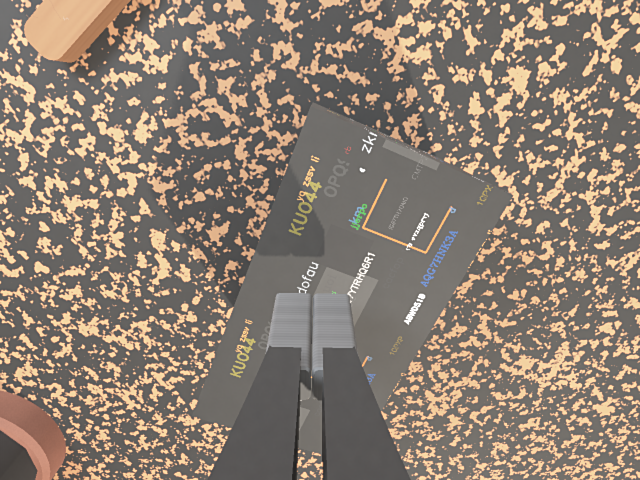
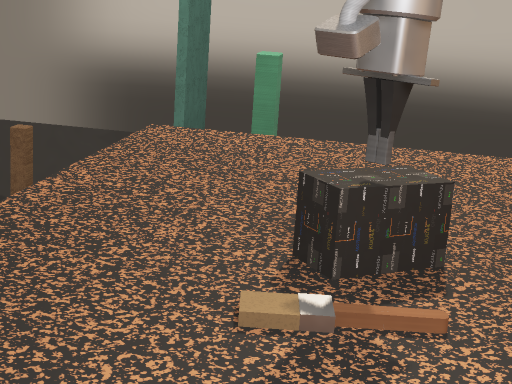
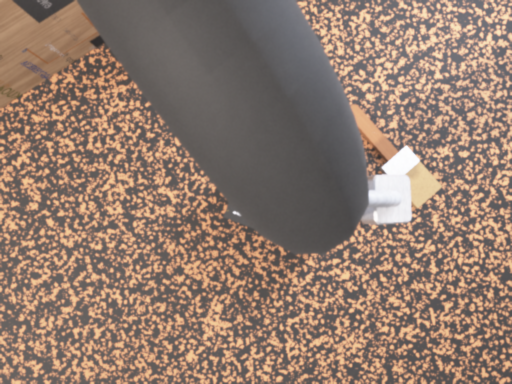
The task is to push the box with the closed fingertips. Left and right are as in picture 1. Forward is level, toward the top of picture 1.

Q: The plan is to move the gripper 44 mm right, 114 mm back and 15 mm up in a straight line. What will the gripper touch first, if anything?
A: Nothing
